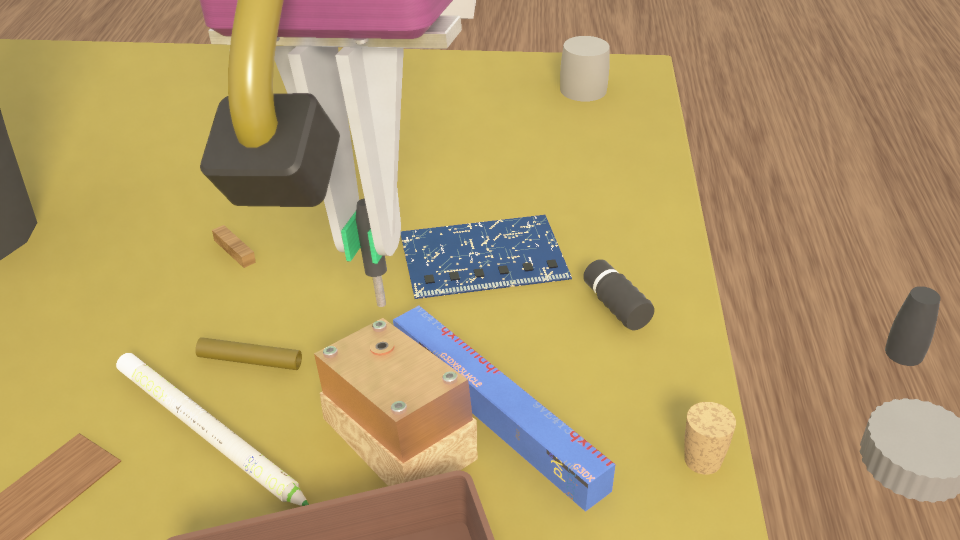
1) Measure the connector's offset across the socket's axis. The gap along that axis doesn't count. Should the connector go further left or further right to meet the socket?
left
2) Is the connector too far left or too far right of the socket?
right
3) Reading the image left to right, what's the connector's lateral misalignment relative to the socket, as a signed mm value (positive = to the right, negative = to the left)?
+3 mm
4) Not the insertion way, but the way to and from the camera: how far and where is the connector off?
3 mm too close to the camera
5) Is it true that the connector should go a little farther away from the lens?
Yes
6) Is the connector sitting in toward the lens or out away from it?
in
